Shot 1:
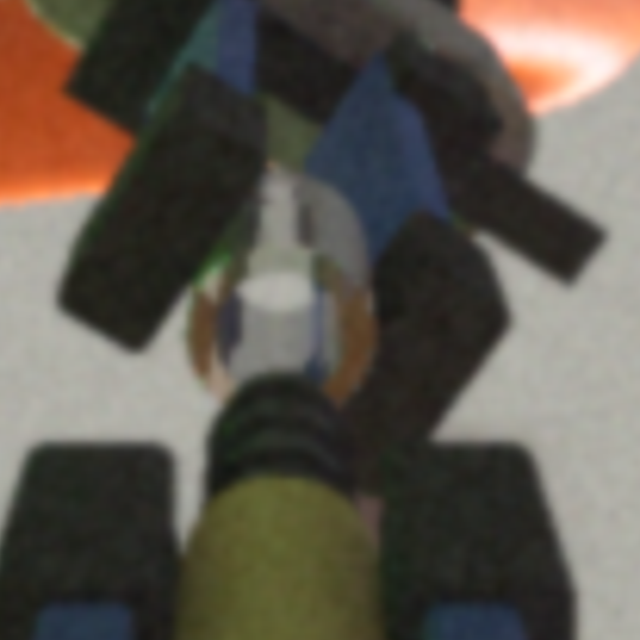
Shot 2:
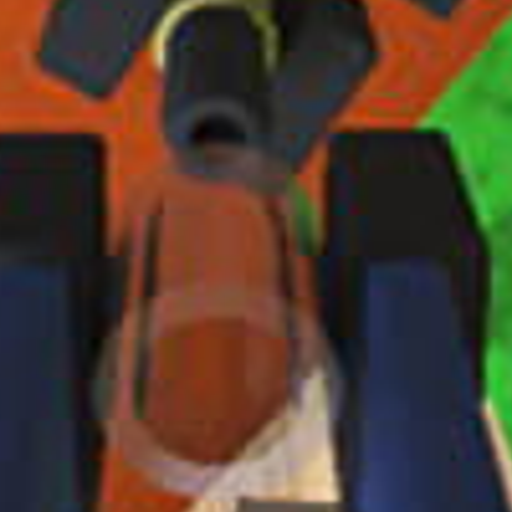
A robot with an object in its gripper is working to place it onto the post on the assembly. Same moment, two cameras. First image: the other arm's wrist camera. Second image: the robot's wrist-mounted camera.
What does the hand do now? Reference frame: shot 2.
It's lined up and straight, so push it straight on.
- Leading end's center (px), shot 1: (280, 336)
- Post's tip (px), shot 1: (279, 421)
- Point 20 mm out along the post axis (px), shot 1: (279, 343)
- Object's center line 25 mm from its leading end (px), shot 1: (280, 258)
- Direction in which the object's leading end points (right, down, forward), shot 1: [0.00, 0.35, -0.94]
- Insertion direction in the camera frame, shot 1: [0.00, 0.34, -0.94]
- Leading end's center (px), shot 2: (216, 237)
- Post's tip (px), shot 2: (216, 141)
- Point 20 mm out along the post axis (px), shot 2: (217, 227)
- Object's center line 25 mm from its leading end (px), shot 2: (217, 383)
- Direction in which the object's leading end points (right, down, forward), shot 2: [0.01, -0.34, 0.94]
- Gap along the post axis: 22.0 mm
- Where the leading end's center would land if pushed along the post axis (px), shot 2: (215, 141)
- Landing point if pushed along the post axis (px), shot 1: (280, 422)
